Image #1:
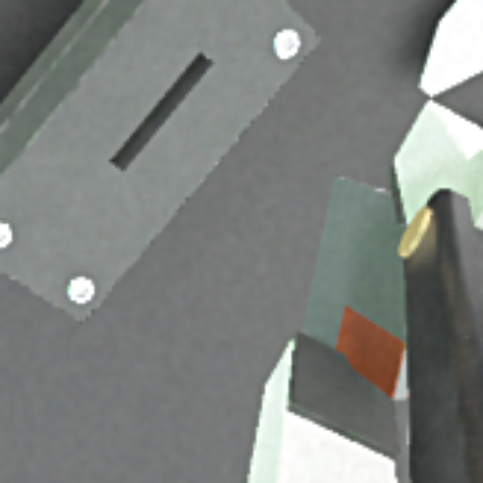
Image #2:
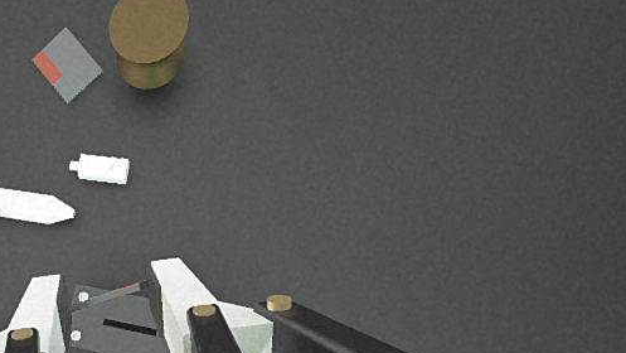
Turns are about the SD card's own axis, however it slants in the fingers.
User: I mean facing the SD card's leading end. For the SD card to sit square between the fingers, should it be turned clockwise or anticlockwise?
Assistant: anticlockwise

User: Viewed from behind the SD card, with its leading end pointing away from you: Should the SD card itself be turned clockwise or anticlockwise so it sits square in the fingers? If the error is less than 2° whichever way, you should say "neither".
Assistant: clockwise

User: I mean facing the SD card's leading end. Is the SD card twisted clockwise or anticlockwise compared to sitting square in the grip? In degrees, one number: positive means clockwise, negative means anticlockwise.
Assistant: +11

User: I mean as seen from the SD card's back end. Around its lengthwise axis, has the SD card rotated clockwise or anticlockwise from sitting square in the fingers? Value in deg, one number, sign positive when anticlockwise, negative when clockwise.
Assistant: +11
